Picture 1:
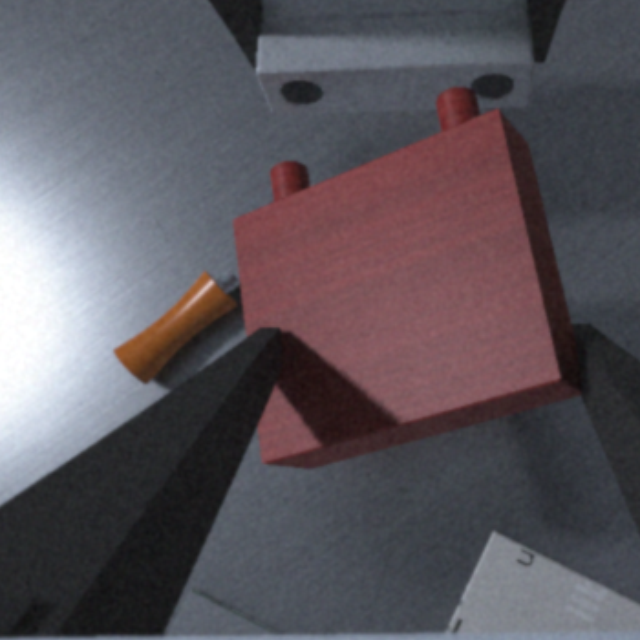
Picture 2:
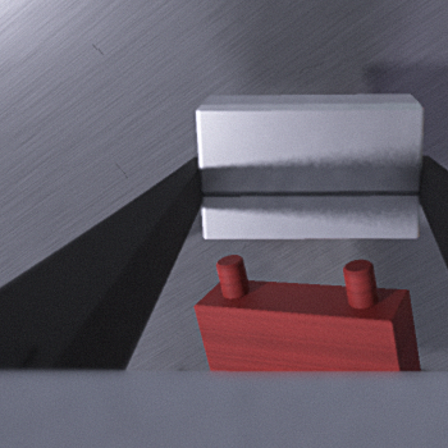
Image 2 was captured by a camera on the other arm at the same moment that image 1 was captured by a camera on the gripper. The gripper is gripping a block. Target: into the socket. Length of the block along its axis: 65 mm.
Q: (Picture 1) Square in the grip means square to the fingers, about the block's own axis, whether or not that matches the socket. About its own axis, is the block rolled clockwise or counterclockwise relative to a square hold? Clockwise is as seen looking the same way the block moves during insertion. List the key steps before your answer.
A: Across its leading end, its midline runs from (273, 175) to (473, 89)
Square in the fingers, that would run from (253, 152) to (482, 116)
So it's rolled about 26° counterclockwise
Answer: Counterclockwise
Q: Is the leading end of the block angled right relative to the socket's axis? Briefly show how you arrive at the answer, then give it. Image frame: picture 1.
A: Leading end at (368, 134)
50 mm back along its center line: (407, 356)
If it were straight, that would be at (365, 360)
The difference has a component of 42.4 px right
At about 5.11 px/mm, that's 42.4 / 5.11 = 8.3 mm
Its back end leans asin(8.3 / 50) = 10° that way, so its leading end points left
Answer: No
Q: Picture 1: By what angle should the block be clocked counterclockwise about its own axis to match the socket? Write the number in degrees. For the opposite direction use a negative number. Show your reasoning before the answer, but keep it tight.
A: Across its leading end, its midline runs from (273, 175) to (473, 89)
Matched to the socket, that would run from (254, 155) to (482, 113)
So it's rolled about 24° counterclockwise
Answer: -24
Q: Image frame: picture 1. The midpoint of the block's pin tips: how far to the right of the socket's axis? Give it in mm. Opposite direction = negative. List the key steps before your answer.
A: Leading end at (368, 134), socket at (397, 90)
Gap along the axis ≈ 10.6 mm
Pushed straight in, it lands at (369, 91)
Its miss has a component of 28.0 px left
Scale that way ≈ 4.63 px/mm
Offset = 28.0 / 4.63 = 6.0 mm
Answer: -6.0
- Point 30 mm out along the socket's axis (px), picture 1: (396, 216)
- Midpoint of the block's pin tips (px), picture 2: (290, 262)
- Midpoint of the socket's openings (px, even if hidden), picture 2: (311, 227)
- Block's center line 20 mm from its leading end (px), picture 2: (302, 323)
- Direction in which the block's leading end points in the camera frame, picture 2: [-0.18, -0.95, -0.27]
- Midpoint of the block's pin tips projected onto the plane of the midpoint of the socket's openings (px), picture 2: (289, 228)
